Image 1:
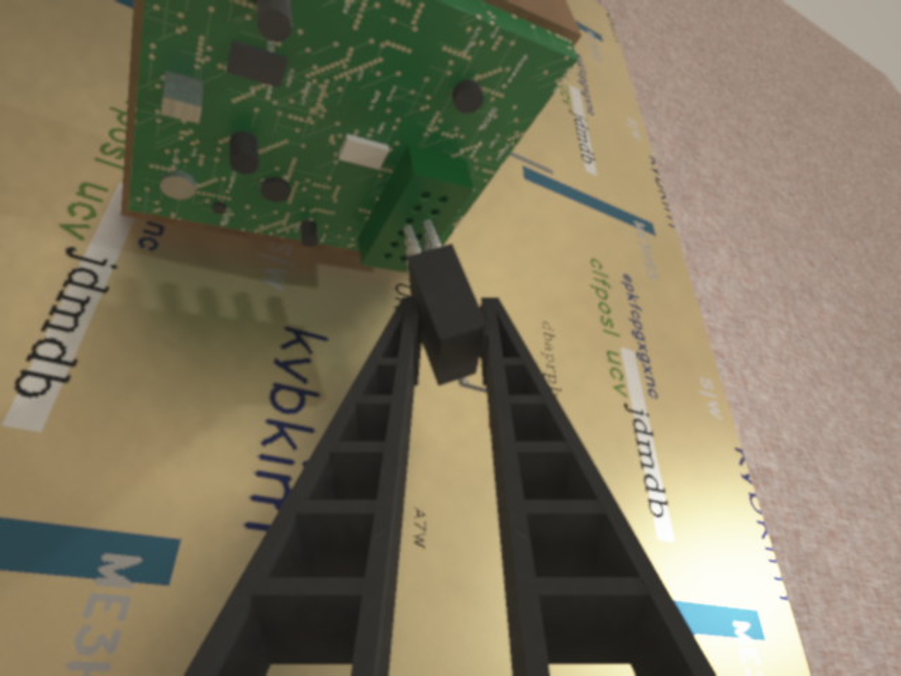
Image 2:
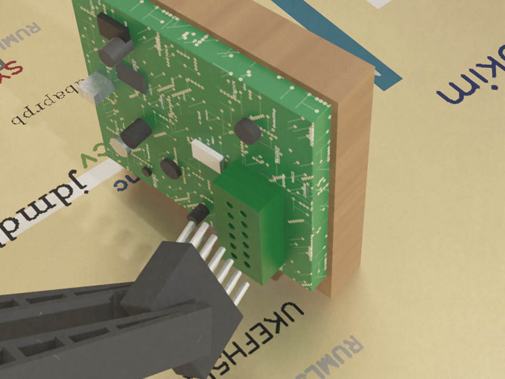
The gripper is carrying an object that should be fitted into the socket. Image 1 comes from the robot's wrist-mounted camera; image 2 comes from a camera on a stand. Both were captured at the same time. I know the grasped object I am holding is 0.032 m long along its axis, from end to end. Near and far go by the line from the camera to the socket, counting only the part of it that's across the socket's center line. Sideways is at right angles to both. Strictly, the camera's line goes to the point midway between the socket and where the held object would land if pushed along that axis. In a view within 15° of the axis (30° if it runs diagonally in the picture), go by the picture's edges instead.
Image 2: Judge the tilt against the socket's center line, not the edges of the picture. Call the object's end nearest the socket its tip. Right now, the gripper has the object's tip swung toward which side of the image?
Left

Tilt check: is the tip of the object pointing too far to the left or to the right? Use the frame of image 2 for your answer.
left

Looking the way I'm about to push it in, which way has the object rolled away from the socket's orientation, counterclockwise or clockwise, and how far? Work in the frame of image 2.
Counterclockwise, 27°.

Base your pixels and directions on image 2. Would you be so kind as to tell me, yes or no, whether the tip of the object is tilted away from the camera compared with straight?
Yes
